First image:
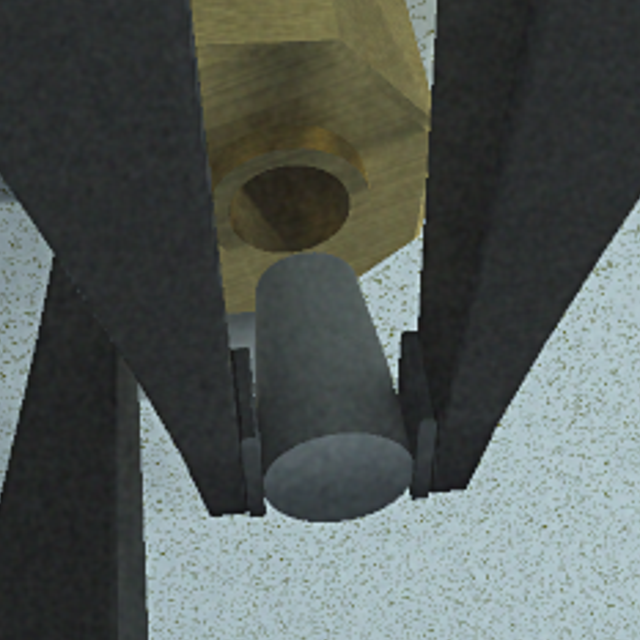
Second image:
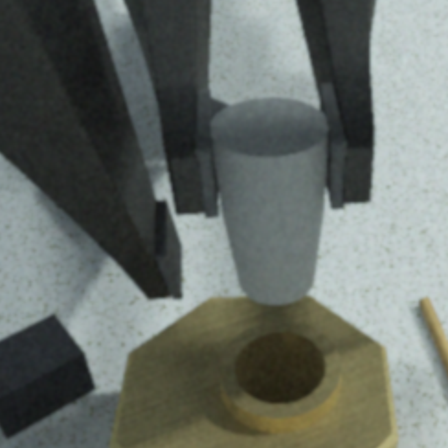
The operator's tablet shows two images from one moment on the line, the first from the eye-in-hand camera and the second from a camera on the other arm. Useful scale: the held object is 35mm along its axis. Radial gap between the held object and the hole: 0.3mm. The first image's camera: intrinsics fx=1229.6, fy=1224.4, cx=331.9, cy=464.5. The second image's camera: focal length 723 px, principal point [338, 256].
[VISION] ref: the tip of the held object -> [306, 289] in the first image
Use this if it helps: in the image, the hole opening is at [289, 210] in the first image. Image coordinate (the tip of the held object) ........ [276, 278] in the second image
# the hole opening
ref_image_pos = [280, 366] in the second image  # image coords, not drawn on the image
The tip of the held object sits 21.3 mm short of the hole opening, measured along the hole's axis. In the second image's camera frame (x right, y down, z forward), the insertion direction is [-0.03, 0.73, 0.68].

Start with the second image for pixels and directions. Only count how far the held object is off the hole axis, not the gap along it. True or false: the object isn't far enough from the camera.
False
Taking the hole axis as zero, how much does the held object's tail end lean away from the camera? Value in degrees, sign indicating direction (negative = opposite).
+3
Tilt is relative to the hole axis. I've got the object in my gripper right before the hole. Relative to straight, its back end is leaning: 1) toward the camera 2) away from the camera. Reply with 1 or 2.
2
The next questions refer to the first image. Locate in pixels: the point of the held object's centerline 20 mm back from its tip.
[324, 394]
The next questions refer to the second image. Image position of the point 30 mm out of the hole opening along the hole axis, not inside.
[277, 265]
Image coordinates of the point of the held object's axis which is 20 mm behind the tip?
[272, 196]
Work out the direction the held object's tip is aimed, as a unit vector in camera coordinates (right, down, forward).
[-0.02, 0.77, 0.64]
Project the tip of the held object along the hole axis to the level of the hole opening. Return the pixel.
[279, 347]
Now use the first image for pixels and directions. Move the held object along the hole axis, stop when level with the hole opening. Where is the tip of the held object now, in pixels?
[288, 186]
